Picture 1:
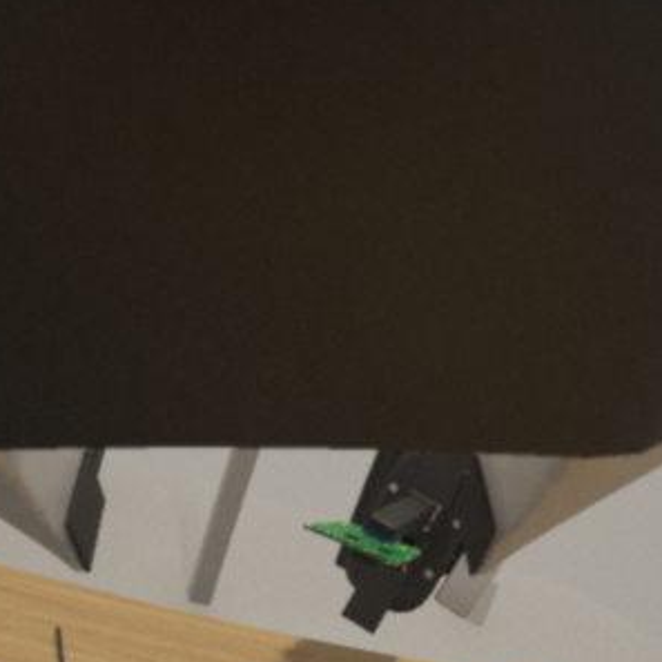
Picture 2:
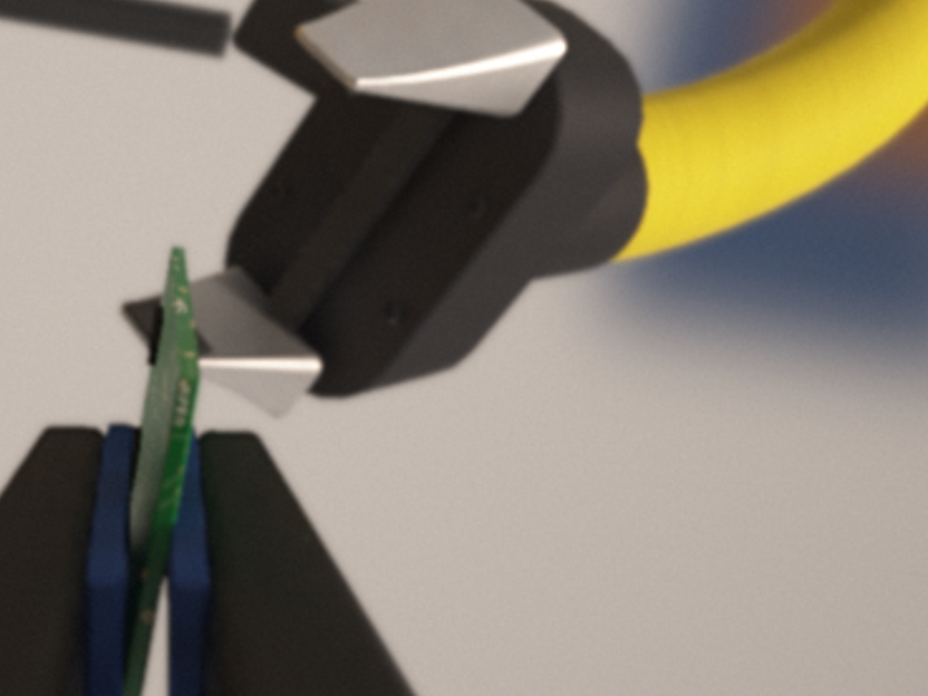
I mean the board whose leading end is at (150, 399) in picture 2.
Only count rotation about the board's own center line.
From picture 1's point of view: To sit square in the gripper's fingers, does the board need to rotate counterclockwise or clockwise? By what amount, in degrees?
8° clockwise
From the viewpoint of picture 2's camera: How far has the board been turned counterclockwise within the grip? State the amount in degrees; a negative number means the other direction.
-8
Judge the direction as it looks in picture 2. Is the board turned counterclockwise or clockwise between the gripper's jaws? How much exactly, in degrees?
8° clockwise
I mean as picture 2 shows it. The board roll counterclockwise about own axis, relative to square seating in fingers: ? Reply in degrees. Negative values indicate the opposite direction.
-8
